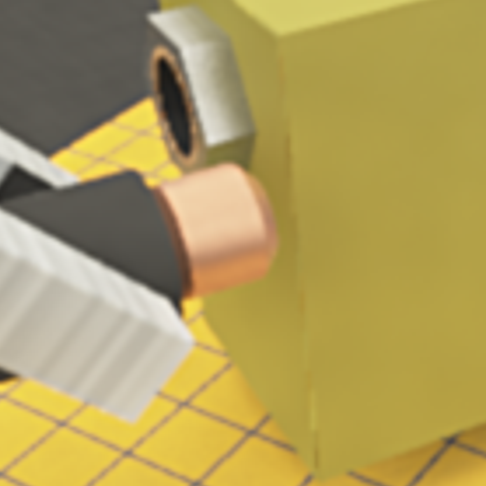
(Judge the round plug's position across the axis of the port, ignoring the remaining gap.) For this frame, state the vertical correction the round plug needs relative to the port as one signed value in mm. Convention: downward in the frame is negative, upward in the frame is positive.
+17.0 mm

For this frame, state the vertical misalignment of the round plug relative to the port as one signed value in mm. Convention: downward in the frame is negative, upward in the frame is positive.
-17.0 mm

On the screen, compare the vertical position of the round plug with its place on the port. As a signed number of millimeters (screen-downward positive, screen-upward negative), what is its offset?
+17.0 mm

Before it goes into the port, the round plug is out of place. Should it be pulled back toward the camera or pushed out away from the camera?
Pushed out
